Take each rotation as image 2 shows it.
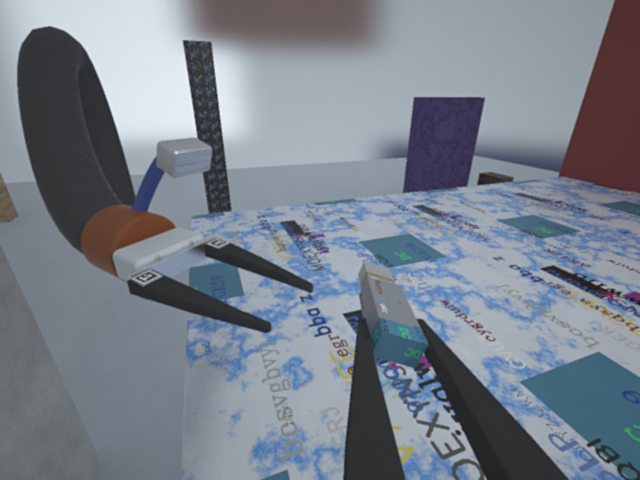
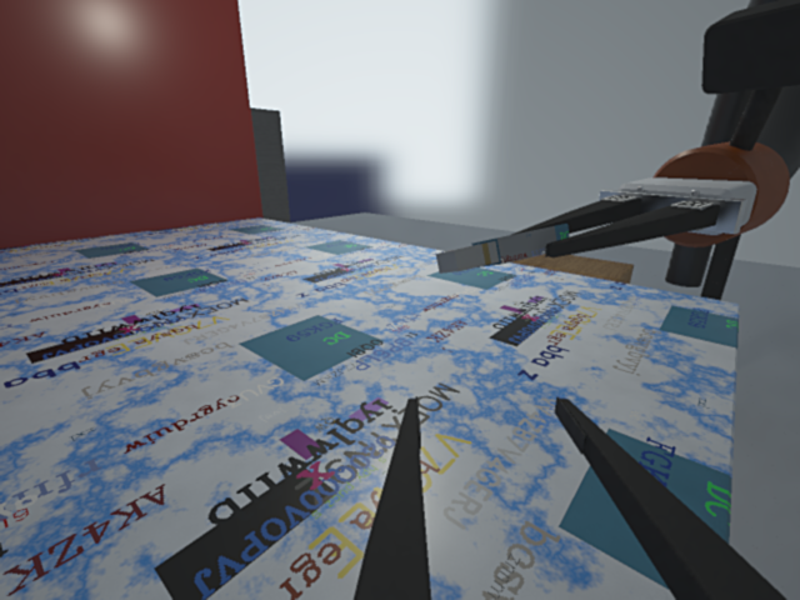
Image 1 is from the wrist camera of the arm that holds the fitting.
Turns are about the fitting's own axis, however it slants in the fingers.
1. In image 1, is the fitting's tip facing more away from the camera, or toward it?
Away
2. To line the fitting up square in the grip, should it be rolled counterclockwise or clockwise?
Clockwise
